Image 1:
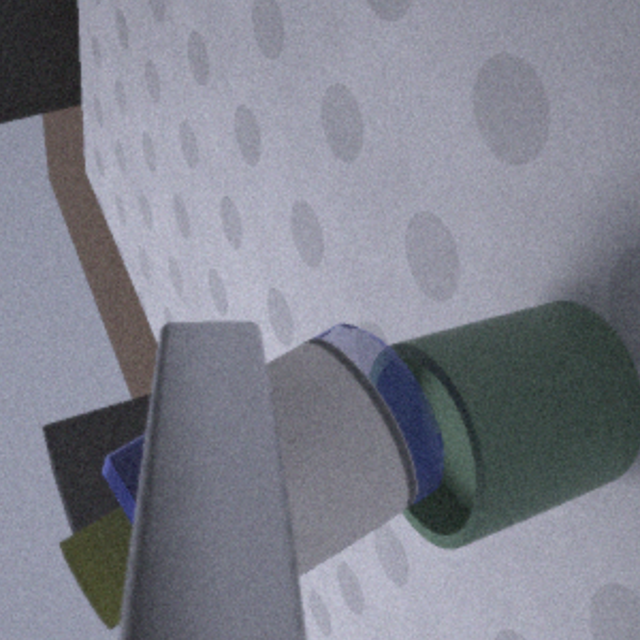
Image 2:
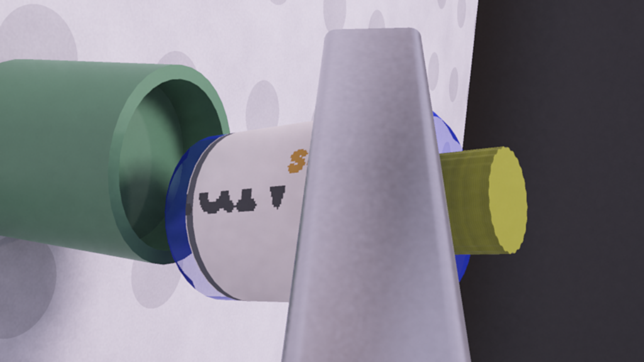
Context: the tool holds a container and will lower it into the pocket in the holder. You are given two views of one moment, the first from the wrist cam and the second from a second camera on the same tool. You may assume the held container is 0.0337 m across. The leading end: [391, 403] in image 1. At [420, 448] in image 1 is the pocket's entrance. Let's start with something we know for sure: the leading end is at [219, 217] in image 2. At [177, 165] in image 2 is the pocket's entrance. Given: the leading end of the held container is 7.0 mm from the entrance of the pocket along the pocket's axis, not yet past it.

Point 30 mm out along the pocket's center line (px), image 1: [278, 495]
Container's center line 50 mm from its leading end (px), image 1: [145, 551]
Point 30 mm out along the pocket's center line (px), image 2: [310, 180]
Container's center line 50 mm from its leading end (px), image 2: [441, 204]
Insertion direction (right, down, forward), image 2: [-0.90, -0.10, 0.42]
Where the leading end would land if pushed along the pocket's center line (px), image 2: [191, 213]
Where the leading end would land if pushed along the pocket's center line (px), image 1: [423, 393]
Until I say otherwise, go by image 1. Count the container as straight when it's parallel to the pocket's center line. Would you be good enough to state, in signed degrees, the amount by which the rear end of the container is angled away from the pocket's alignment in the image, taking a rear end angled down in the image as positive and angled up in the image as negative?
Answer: +13°
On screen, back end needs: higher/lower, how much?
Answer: Higher, 13°
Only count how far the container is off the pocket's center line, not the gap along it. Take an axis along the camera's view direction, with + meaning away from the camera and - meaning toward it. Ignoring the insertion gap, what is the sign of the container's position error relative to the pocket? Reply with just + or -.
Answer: -
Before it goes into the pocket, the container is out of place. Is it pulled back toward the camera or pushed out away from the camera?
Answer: Pulled back
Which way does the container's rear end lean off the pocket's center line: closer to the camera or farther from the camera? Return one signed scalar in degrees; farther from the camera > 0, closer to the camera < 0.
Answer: 6
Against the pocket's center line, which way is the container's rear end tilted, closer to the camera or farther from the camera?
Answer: Farther
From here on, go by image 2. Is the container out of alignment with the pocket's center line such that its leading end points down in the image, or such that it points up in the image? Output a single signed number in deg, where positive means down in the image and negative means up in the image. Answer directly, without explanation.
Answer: 9
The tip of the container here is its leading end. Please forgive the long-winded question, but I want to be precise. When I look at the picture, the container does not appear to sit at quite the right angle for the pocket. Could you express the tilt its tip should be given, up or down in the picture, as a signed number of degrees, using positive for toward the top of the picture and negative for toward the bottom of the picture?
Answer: +9°
